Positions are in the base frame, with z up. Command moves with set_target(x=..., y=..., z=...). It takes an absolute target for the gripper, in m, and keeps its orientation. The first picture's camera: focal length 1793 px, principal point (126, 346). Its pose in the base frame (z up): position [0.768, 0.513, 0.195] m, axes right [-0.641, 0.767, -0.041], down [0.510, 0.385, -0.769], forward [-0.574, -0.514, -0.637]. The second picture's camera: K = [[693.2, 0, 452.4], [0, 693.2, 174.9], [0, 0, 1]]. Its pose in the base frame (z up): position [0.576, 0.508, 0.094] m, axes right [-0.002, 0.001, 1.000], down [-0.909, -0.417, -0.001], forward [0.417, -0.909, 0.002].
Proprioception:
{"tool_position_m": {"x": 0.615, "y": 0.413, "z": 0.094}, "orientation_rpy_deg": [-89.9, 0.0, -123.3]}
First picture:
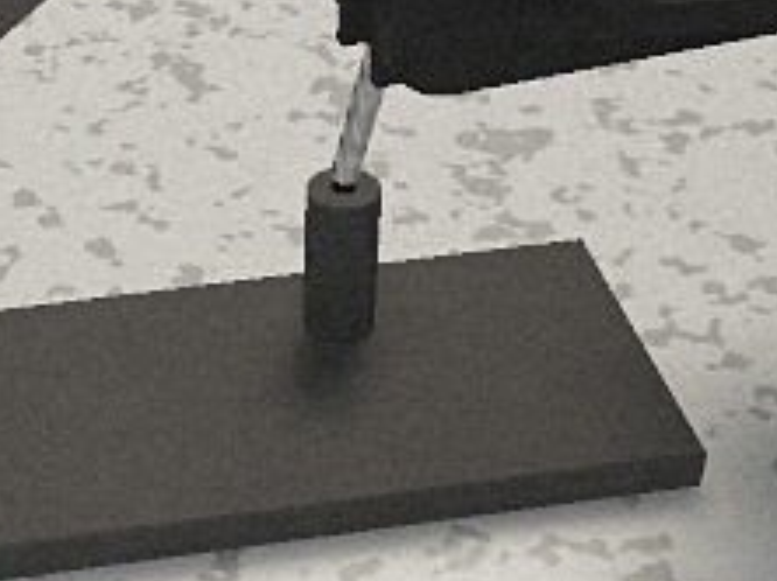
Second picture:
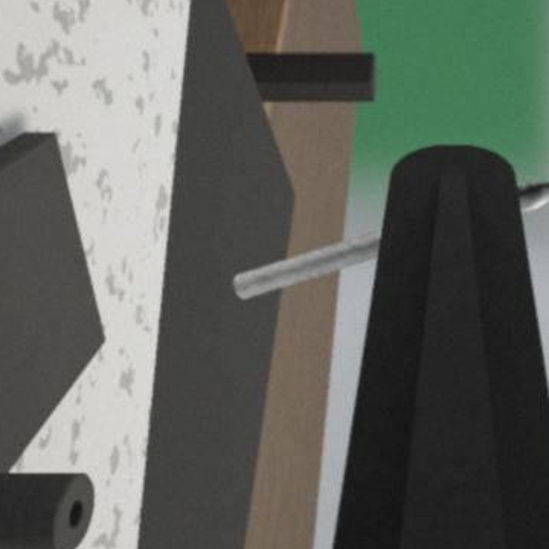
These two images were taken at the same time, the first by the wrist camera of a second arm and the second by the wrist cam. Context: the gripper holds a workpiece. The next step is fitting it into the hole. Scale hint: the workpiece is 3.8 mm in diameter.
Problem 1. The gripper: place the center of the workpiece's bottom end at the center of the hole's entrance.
set_target(x=0.584, y=0.393, z=0.067)

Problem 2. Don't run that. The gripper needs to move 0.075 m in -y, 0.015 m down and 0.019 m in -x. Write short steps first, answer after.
Now at {"x": 0.615, "y": 0.413, "z": 0.094}
Move by {"x": -0.019, "y": -0.075, "z": -0.015}
x: 0.615 - 0.019 = 0.596
y: 0.413 - 0.075 = 0.338
z: 0.094 - 0.015 = 0.079
Answer: set_target(x=0.596, y=0.338, z=0.079)
